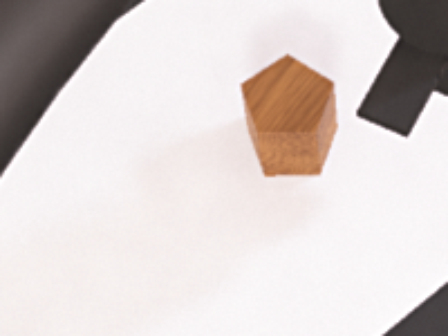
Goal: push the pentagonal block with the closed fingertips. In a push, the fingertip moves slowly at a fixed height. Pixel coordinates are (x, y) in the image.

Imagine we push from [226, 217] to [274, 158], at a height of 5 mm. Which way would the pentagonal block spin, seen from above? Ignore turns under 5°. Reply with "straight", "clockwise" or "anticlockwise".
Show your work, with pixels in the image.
In the image, it goes mostly up.
The center of mass is at [290, 119]. Projected to the push's height, it's at [292, 136].
The push's line passes through the center of mass.
Pushing up, through the center of mass, slides it with almost no turn.
Answer: straight
